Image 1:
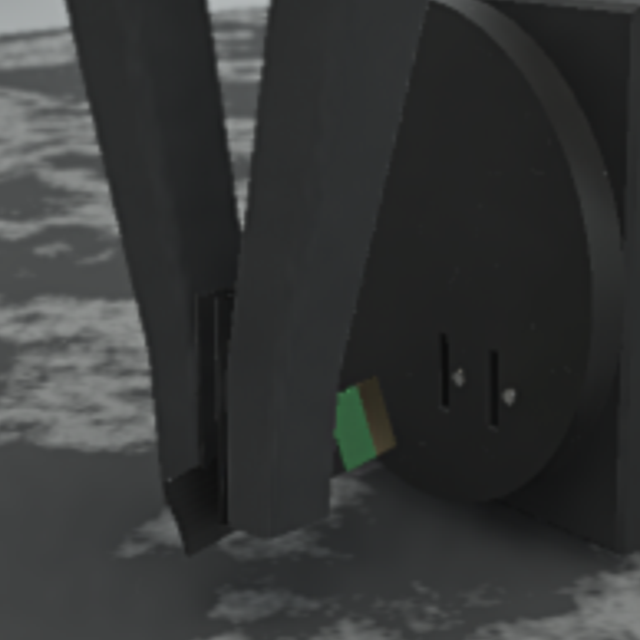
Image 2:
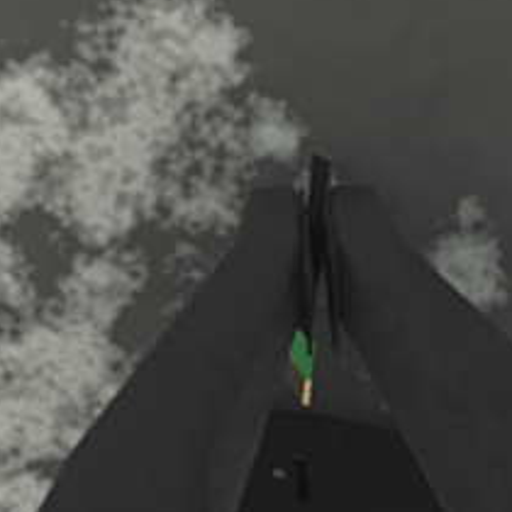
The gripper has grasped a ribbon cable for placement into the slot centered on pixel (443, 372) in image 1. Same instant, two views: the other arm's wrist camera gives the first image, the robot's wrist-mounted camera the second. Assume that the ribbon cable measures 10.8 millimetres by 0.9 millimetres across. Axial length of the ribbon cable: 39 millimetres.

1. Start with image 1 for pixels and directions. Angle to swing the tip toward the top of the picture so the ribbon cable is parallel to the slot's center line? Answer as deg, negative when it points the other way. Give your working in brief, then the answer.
Tip at (384, 411)
30 mm back along its center line: (227, 493)
If it were straight, that would be at (212, 461)
The difference has a component of 34.4 px toward the bottom of the picture
At about 7.3 px/mm, that's 34.4 / 7.3 = 4.7 mm
Its tail end leans asin(4.7 / 30) = 9° that way, so its tip points toward the top of the picture
Answer: -9

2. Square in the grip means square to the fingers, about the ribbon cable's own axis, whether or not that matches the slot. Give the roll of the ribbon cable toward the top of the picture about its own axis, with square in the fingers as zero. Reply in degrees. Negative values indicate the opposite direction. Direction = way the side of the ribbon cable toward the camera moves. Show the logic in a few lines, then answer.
Across its tip, its midline runs from (374, 376) to (394, 444)
Square in the fingers, that would run from (380, 377) to (388, 443)
So it's rolled about 13° toward the top of the picture
Answer: 13

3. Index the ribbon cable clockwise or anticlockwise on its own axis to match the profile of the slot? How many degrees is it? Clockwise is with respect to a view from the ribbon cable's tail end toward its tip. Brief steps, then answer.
Across its tip, its midline runs from (374, 376) to (394, 444)
Matched to the slot, that would run from (379, 377) to (389, 443)
So it's rolled about 11° anticlockwise
Answer: clockwise, 11°

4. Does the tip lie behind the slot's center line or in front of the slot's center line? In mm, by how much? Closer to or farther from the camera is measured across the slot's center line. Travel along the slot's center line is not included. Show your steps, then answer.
Image 1: tip at (384, 411), slot at (443, 372)
Image 2: tip at (297, 391), slot at (302, 478)
Let g be the gap along the axis, d the offset away from image 1's camera, and s the offset downward in image 1
s ≈ 3.1 mm
In image 1 it looks 10.0 mm out along the axis: 0.8 g + 0.6 d = 10.0
In image 2 it looks -3.9 mm across the axis (right is positive): 0.83 d - 0.55 s = -3.9
Solving: g = 14.5 mm, d = -2.6 mm
Answer: in front, 2.6 mm

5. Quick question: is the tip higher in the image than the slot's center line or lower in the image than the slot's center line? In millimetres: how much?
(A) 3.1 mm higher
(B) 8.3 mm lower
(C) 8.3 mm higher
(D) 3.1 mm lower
D

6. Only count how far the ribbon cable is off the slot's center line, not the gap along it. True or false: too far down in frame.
True
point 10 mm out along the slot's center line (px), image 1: (392, 386)
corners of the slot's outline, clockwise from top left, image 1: (438, 333), (446, 336), (448, 409), (440, 406)
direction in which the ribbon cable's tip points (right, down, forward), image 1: [0.70, -0.45, 0.55]
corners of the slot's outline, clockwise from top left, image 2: (295, 457), (305, 458), (309, 500), (297, 499)
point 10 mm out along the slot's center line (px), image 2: (314, 424)
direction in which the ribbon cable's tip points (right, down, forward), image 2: [-0.10, 0.99, 0.08]
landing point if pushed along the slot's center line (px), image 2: (280, 468)
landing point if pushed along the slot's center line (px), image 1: (458, 389)
